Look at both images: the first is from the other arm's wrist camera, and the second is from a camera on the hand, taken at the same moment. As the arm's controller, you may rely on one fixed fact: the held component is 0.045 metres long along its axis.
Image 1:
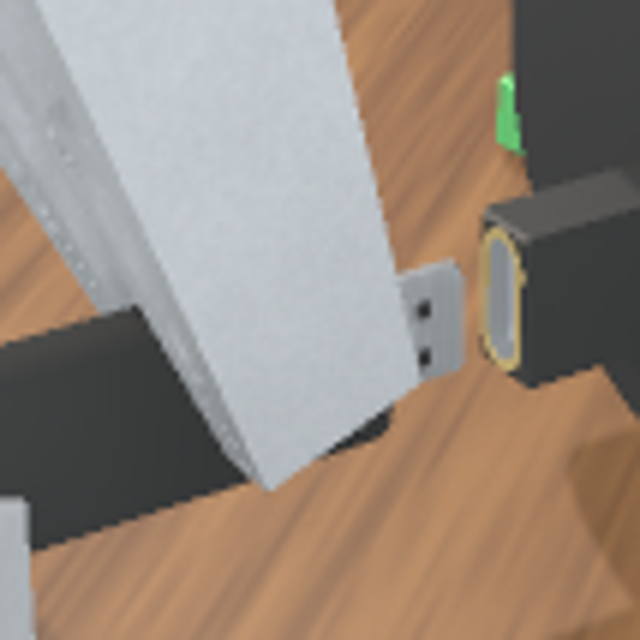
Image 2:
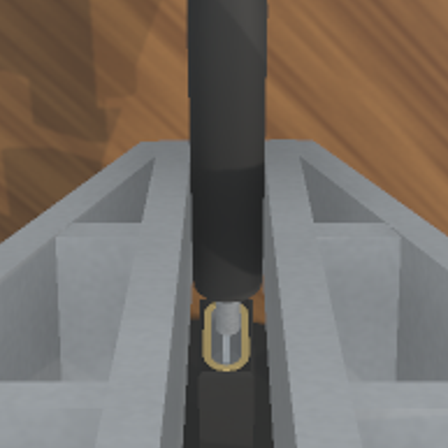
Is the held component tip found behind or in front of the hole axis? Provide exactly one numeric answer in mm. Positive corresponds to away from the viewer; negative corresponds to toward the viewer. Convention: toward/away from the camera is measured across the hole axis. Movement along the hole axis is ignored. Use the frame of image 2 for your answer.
0

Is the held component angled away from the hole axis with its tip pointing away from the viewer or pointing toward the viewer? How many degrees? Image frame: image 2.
toward, 0.1 deg
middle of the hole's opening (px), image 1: (501, 300)
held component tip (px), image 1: (455, 314)
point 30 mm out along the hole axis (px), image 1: (108, 421)
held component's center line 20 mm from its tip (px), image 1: (195, 394)
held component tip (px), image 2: (227, 309)
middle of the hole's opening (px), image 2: (226, 334)
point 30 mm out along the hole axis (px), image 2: (225, 103)
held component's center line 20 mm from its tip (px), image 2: (227, 156)
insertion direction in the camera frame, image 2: [0.02, 0.78, 0.63]
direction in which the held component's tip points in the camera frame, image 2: [0.02, 0.78, 0.63]
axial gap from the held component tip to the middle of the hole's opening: 4 mm
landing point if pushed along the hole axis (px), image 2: (227, 334)
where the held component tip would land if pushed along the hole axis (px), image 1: (500, 300)
